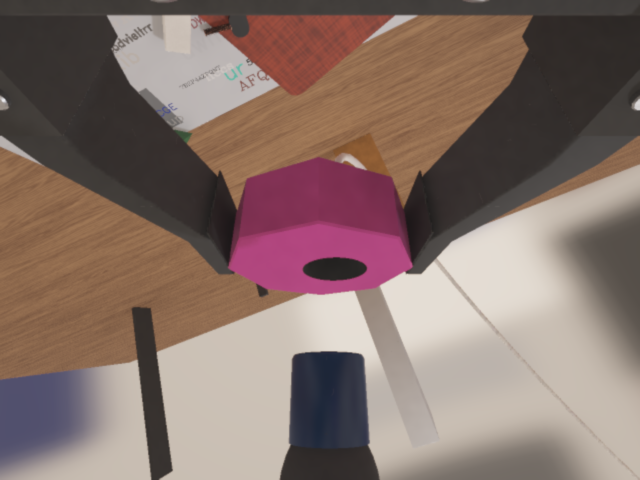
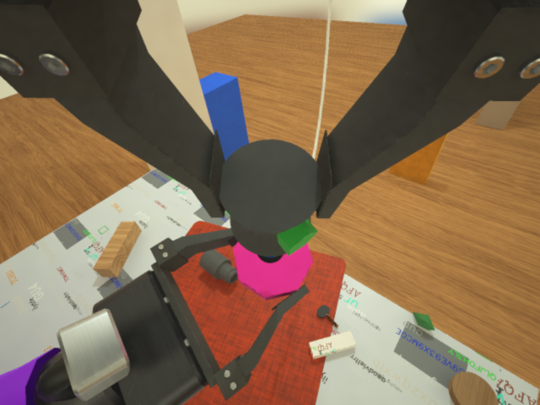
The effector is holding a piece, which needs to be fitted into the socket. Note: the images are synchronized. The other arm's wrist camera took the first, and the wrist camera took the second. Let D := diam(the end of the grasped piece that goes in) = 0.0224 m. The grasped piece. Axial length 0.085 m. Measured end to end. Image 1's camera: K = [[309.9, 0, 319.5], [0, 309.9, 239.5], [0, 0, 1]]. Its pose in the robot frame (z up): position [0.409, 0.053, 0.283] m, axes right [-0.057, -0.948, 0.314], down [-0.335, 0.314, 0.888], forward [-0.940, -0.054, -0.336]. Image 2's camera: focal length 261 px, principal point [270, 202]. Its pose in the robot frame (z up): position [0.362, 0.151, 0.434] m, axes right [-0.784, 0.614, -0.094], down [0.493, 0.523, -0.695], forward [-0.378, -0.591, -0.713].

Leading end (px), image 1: [328, 355]
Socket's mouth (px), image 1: [334, 270]
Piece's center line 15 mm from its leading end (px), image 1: [328, 410]
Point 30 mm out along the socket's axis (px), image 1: [336, 359]
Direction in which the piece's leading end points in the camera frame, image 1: [0.00, -0.89, 0.45]
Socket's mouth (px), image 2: [270, 249]
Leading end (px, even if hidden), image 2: [270, 242]
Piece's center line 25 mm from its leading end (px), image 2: [270, 230]
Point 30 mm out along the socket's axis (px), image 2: [270, 237]
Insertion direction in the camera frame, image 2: [0.00, 0.44, 0.90]
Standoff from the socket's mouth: 29.0 mm
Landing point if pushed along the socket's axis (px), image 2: [270, 253]
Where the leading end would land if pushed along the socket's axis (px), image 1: [327, 268]
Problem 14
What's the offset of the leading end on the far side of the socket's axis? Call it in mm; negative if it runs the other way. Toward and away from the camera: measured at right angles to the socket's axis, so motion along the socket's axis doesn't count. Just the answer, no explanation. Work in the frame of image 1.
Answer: -2.1
